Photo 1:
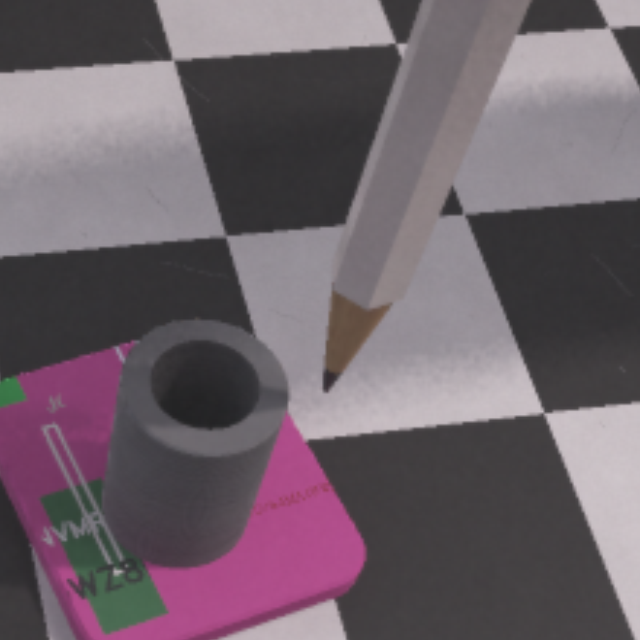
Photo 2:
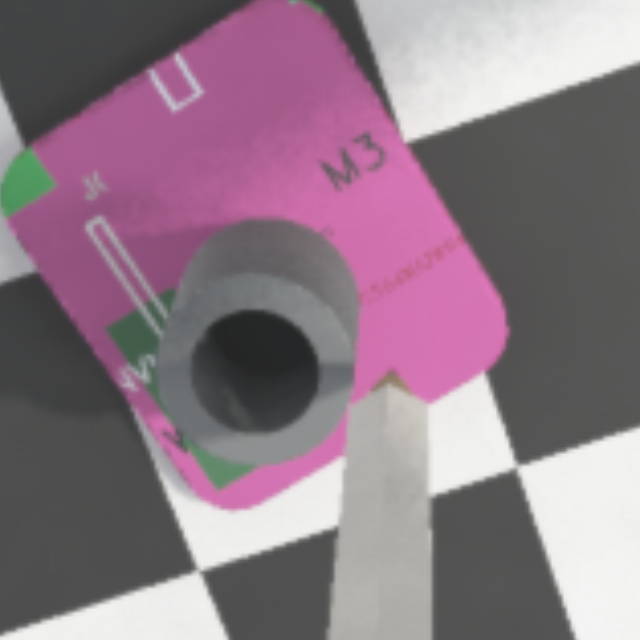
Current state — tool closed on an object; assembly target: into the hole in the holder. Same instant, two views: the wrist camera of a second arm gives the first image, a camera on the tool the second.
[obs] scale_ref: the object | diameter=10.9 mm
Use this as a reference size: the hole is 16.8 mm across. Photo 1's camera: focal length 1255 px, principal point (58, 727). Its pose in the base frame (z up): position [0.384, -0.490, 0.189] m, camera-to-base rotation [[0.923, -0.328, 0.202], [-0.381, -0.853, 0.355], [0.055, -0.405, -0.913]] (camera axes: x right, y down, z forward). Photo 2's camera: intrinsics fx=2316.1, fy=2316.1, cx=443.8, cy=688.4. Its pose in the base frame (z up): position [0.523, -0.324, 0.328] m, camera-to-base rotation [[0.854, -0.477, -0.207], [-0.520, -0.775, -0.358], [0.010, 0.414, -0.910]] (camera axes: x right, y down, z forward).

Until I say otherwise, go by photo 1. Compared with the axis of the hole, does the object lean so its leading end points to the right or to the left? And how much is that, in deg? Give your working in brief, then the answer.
Leading end at (325, 389)
50 mm back along its center line: (436, 101)
If it were straight, that would be at (436, 101)
The difference has a component of 0.1 px to the left
At about 8.94 px/mm, that's 0.1 / 8.94 = 0.0 mm
Its back end leans asin(0.0 / 50) = 0° that way
Answer: 0 degrees

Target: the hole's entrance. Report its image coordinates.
(205, 384)

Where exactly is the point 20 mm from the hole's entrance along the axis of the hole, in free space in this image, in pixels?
(229, 288)

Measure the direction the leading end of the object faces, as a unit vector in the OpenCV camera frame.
[-0.06, 0.40, 0.91]

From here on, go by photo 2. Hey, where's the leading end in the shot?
(391, 372)

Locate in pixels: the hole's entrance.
(254, 372)

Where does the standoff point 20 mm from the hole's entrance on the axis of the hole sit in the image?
(244, 420)

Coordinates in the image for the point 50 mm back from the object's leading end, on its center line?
(386, 505)

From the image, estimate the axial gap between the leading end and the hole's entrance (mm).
2.3 mm

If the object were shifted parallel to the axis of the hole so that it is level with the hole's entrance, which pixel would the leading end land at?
(391, 367)

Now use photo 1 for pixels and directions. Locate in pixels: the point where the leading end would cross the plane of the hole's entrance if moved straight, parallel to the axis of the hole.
(321, 399)
